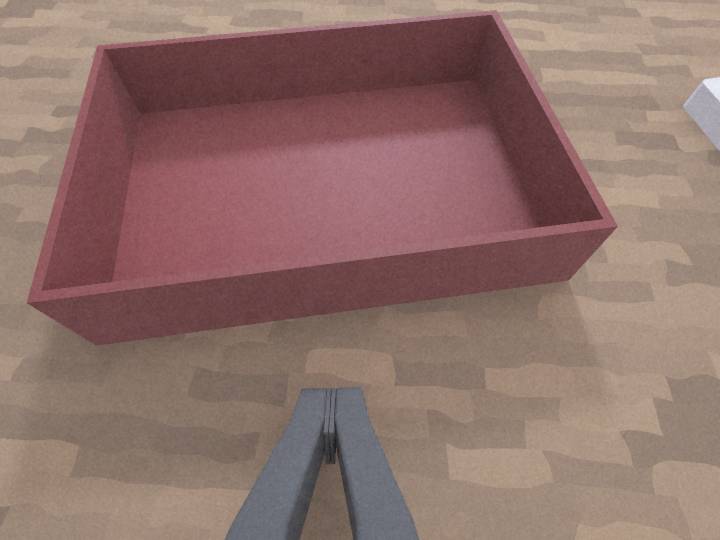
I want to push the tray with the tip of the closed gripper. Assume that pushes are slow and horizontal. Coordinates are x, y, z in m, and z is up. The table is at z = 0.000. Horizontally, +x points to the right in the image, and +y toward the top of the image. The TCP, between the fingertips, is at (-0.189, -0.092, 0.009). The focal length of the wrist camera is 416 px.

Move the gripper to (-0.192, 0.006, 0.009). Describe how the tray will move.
It slides along with almost no turn.

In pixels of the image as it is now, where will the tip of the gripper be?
(332, 198)

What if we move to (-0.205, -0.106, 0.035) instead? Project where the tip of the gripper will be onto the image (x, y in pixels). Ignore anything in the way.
(271, 432)

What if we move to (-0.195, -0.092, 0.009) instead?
(316, 403)
